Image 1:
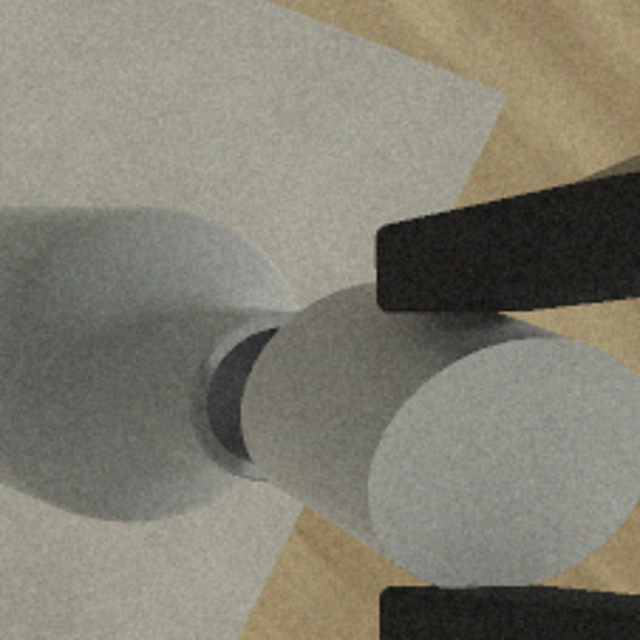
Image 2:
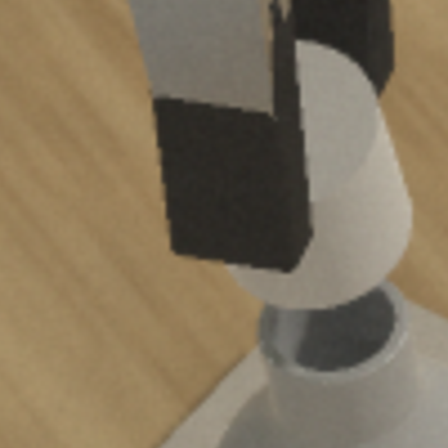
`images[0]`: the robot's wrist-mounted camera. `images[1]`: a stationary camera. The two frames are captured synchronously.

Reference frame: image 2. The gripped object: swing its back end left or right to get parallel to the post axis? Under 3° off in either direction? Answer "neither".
Right
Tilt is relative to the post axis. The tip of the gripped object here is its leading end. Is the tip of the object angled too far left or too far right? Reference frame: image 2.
Too far right
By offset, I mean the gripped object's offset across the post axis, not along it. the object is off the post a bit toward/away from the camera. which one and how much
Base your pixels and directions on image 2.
away, 2.4 mm
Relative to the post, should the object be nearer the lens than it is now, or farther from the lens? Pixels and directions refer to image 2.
Nearer
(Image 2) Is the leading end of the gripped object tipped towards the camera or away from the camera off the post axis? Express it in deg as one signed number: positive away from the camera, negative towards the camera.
9
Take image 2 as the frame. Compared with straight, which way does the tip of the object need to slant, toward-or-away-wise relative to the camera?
Toward the camera
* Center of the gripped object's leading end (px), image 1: (362, 395)
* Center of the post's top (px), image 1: (279, 397)
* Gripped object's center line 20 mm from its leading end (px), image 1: (478, 453)
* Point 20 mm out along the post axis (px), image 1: (383, 419)
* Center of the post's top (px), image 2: (332, 322)
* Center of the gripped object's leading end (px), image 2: (315, 227)
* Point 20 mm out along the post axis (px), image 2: (313, 226)
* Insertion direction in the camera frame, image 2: [0.04, 0.57, 0.82]
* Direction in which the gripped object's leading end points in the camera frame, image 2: [0.09, 0.42, 0.90]
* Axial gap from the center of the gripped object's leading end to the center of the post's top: 17.2 mm
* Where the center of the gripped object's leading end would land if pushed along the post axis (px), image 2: (332, 309)
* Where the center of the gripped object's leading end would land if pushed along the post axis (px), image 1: (275, 379)
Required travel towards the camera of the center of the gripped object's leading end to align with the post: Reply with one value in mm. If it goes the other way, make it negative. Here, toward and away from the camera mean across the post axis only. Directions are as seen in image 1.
-1.2
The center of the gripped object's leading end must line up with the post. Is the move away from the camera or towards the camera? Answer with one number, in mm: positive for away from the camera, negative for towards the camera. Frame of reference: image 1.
1.2
